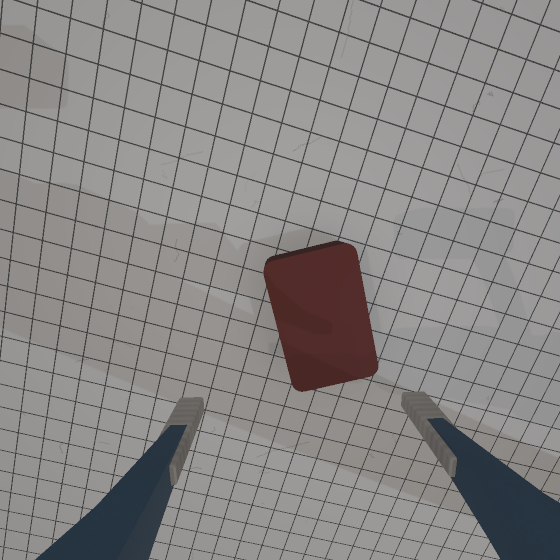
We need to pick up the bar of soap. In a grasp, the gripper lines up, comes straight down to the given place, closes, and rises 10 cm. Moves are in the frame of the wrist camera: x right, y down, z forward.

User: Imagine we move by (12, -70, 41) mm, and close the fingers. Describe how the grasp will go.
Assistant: It slips out as the fingers close.

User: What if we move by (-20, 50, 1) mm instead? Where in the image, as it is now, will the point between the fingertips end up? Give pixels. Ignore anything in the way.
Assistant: (254, 521)

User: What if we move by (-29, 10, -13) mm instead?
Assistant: (225, 443)
